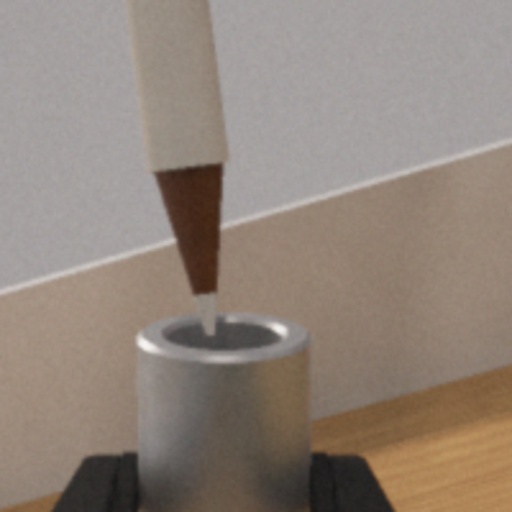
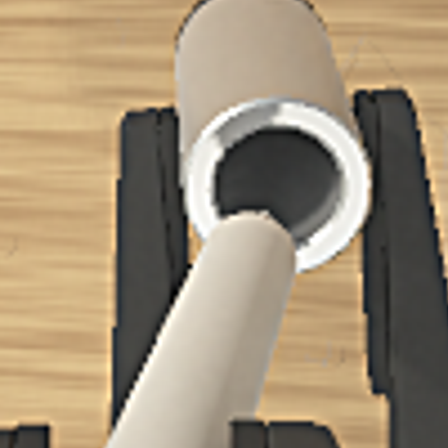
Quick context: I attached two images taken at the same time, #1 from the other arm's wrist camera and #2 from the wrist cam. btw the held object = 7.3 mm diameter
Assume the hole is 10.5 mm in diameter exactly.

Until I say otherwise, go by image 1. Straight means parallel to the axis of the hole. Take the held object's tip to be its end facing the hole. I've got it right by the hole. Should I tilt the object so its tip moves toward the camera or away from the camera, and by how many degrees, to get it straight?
Tip away from the camera, 8°

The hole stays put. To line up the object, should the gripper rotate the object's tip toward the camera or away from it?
Rotate the tip 8° away from the camera.

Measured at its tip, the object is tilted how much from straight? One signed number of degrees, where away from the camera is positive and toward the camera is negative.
-8°

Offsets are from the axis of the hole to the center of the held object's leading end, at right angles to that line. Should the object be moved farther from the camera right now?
Yes

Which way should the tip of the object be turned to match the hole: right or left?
Left

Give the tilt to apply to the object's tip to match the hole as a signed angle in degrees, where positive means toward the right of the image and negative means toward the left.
-7°

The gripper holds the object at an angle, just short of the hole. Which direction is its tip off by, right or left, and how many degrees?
Right, 7 degrees

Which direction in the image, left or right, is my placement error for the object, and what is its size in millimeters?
Left, 1.2 mm

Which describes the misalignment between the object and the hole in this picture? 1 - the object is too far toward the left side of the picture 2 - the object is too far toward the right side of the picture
1

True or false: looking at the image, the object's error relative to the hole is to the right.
False
